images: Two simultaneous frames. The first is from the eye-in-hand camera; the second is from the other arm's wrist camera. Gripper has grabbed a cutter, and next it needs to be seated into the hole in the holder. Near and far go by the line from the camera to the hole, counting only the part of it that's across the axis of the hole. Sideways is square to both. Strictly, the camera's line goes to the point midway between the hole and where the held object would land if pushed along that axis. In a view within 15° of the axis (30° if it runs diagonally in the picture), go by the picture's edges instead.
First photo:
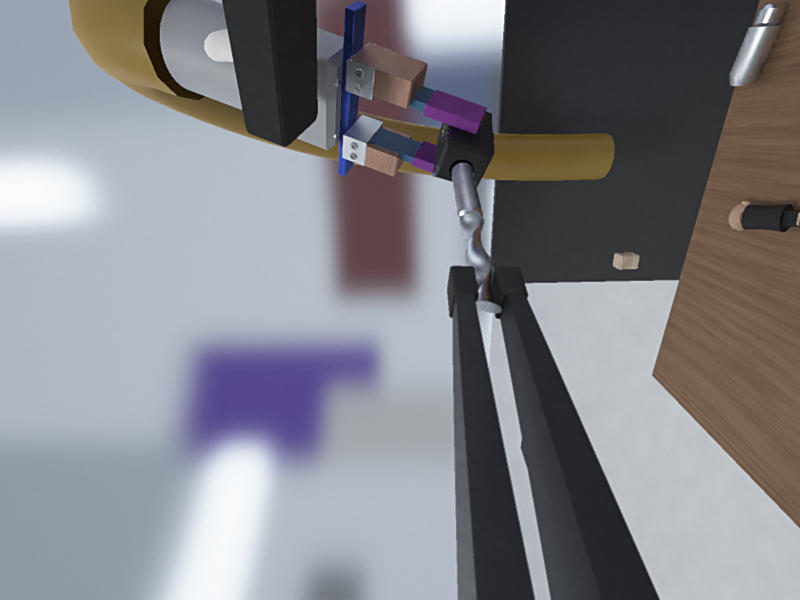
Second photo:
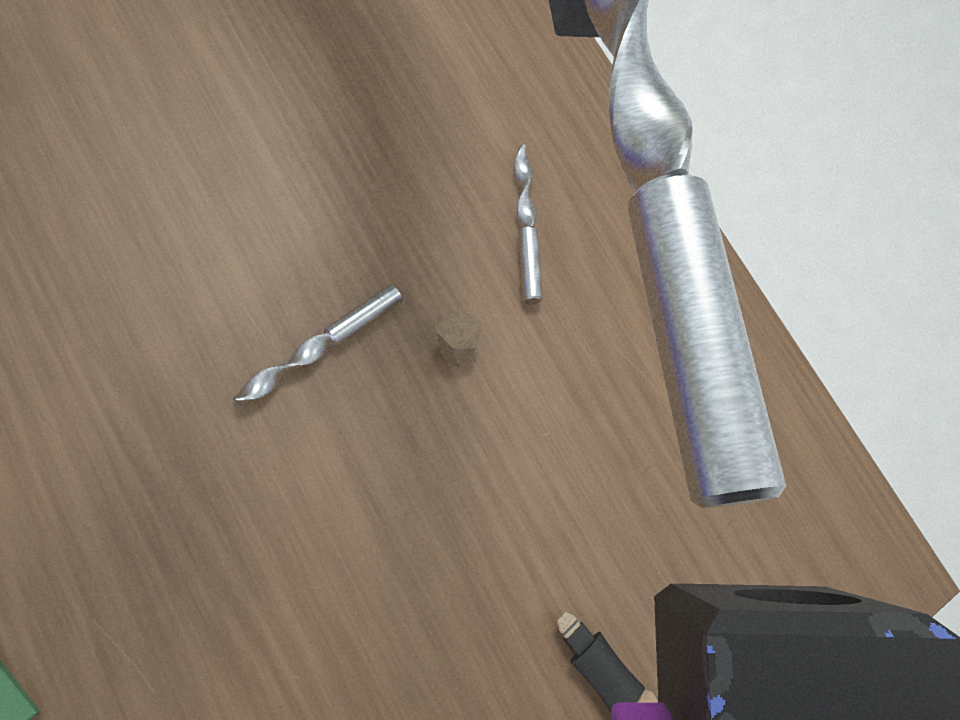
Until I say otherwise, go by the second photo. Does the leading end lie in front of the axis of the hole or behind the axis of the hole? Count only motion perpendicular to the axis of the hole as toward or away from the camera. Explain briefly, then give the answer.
The second photo: leading end at (739, 503), hole at (794, 596)
The first photo: leading end at (461, 171), hole at (461, 170)
Let g be the gap along the axis, d the offset away from the second photo's camera, and s the offset to the right in the second photo
s ≈ -5.7 mm
In the second photo it looks 10.9 mm out along the axis: 0.99 g + 0.11 d = 10.9
In the first photo it looks 0.2 mm across the axis (right is positive): 0.79 d - 0.62 s = 0.2
Solving: g = 11.5 mm, d = -4.2 mm
Answer: In front

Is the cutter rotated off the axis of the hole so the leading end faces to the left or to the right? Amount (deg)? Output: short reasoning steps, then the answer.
Leading end at (739, 503)
50 mm back along its center line: (659, 165)
If it were straight, that would be at (715, 146)
The difference has a component of 58.2 px to the left
At about 7.21 px/mm, that's 58.2 / 7.21 = 8.1 mm
Its tail end leans asin(8.1 / 50) = 9° that way, so its leading end points to the right
Answer: Right, 9 degrees

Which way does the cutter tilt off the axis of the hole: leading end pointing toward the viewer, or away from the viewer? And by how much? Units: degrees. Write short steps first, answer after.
If it were straight, the cutter would be seen about 90° from end-on
It's seen about 92° from end-on
Its tail end leans 92 - 90 = 2° away from the viewer, so its leading end points toward the viewer
Answer: Toward, 2 degrees
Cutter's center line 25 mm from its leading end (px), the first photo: (466, 195)
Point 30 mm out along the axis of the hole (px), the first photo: (459, 202)
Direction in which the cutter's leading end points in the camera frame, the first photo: [0.03, -0.72, 0.69]
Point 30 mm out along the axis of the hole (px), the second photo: (776, 364)
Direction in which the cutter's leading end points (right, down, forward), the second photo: [0.13, 0.95, -0.29]
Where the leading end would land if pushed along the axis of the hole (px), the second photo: (745, 597)
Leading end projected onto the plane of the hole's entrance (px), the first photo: (462, 159)

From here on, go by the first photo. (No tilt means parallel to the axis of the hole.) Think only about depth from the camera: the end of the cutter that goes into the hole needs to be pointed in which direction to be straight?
Toward the camera

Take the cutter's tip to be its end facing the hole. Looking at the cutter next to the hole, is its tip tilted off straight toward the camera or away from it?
Its tip is tilted off away from the camera.
